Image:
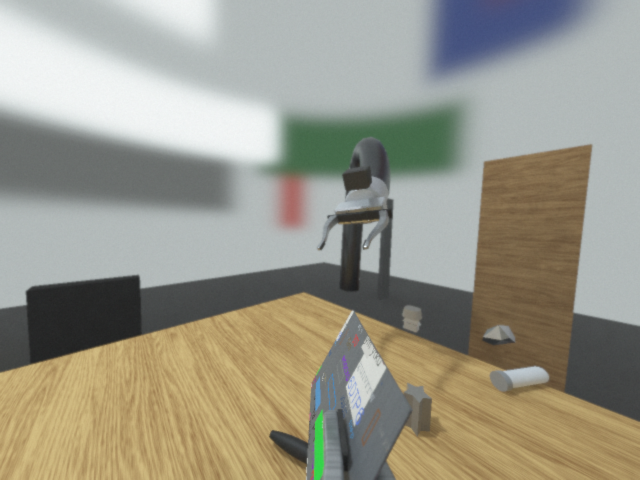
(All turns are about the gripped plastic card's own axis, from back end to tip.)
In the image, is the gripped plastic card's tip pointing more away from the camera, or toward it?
away
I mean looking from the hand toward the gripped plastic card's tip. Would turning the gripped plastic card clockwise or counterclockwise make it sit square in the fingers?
counterclockwise
